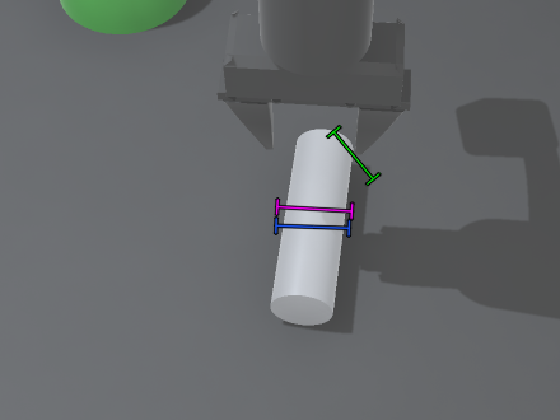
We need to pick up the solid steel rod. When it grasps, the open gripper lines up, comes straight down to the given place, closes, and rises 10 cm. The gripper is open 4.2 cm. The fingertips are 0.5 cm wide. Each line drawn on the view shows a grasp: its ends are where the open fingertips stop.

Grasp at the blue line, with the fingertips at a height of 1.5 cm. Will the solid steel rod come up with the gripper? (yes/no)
yes
